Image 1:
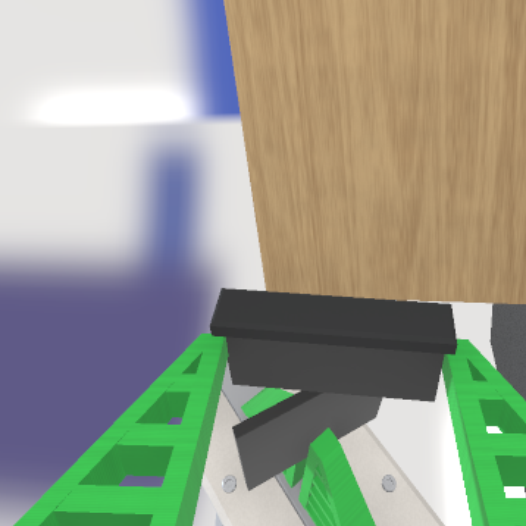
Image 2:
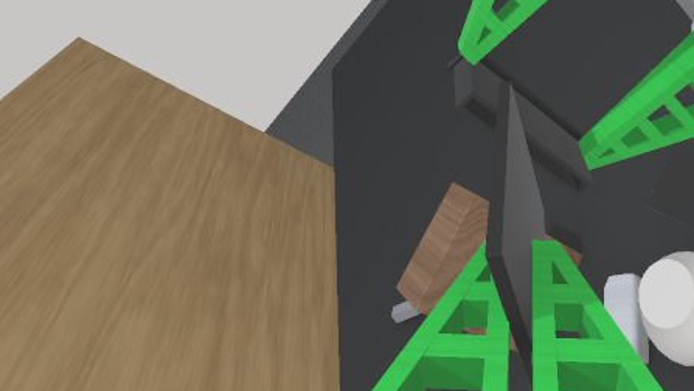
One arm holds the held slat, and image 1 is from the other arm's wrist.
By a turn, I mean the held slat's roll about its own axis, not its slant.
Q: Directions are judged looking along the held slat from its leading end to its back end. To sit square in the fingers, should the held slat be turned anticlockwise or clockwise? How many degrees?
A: 12° anticlockwise
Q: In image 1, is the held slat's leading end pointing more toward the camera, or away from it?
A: Toward
